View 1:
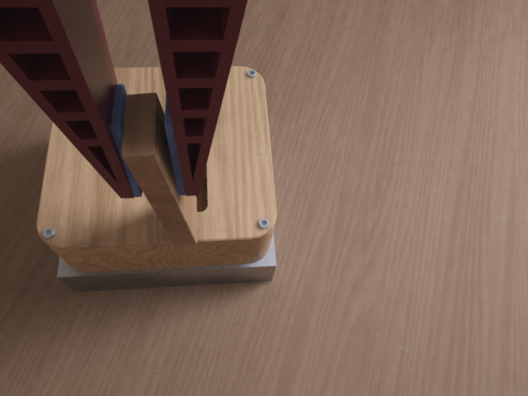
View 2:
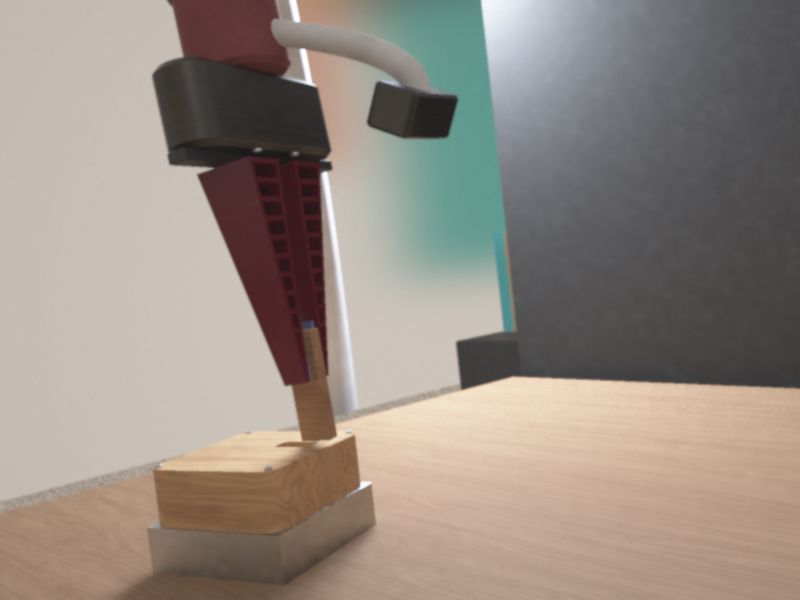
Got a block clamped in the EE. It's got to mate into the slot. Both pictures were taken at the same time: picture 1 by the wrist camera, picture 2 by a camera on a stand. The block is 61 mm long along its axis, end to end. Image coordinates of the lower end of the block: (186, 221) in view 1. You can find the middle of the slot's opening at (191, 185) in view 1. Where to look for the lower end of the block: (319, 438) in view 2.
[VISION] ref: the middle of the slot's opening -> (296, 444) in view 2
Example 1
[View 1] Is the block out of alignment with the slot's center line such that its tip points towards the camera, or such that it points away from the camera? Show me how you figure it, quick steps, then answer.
Tip at (186, 221)
50 mm back along its center line: (150, 147)
If it were straight, that would be at (168, 148)
The difference has a component of 4.7 px away from the camera
At about 3.17 px/mm, that's 4.7 / 3.17 = 1.5 mm
Its top leans asin(1.5 / 50) = 2° that way, so its tip points towards the camera
=> Towards
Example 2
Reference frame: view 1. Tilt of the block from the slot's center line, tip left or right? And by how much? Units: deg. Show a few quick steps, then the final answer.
Tip at (186, 221)
50 mm back along its center line: (150, 147)
If it were straight, that would be at (168, 148)
The difference has a component of 17.7 px left
At about 3.82 px/mm, that's 17.7 / 3.82 = 4.6 mm
Its top leans asin(4.6 / 50) = 5° that way, so its tip points right
=> Right, 5°
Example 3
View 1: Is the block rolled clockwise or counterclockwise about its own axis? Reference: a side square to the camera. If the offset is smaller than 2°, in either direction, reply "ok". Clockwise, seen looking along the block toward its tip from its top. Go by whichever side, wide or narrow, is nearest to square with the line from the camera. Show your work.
Across its tip, its midline runs from (175, 222) to (196, 220)
Square to the camera, that would run from (175, 226) to (196, 216)
So it's rolled about 23° clockwise
=> Clockwise
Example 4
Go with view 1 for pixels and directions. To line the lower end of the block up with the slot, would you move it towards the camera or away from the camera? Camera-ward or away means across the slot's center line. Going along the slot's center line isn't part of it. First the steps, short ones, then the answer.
View 1: tip at (186, 221), slot at (191, 185)
View 2: tip at (319, 438), slot at (296, 444)
Let g be the gap along the axis, d the offset away from view 1's camera, and s the offset to the right in view 1
s ≈ -4.5 mm
In view 1 it looks -12.8 mm out along the axis: 0.47 g + 0.88 d + 0.02 s = -12.8
In view 2 it looks 1.4 mm out along the axis: 0.98 g + 0.09 d + 0.18 s = 1.4
Solving: g = 3.8 mm, d = -16.5 mm
=> Away
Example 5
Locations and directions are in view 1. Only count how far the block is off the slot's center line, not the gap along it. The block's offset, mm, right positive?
-4.5 mm
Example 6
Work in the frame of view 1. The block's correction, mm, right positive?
4.5 mm
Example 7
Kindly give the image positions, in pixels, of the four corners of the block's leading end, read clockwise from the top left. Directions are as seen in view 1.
(175, 199), (196, 197), (197, 244), (174, 246)
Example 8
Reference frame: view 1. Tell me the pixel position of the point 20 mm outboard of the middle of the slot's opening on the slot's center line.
(186, 158)
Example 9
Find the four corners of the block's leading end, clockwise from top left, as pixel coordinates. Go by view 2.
(301, 441), (309, 436), (337, 435), (330, 440)
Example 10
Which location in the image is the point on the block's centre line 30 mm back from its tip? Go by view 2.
(309, 385)
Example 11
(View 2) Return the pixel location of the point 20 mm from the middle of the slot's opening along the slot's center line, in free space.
(292, 408)
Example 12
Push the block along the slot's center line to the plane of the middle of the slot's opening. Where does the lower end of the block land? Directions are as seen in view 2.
(320, 445)
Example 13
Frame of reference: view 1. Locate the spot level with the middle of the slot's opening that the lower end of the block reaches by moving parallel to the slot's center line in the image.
(186, 225)
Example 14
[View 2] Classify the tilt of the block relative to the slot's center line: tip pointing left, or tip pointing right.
Right
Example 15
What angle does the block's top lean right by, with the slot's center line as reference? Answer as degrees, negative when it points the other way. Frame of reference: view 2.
-4
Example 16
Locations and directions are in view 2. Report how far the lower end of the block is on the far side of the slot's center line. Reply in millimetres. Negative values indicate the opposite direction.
-11.0
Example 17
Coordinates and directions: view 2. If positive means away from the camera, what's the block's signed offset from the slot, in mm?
-11.0 mm
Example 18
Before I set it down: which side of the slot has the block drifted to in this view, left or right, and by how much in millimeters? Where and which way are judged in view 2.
Right, 12.9 millimeters
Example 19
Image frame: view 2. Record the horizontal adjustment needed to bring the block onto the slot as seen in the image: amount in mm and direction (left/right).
12.9 mm left
